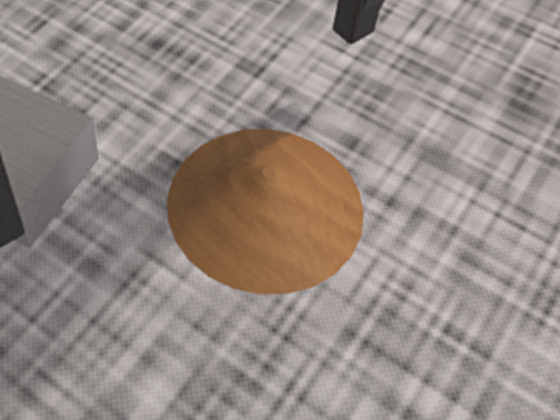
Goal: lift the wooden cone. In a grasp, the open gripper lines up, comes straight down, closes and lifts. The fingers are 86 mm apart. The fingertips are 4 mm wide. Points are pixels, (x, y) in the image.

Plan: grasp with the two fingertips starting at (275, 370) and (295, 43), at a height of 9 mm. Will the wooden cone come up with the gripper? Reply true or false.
false
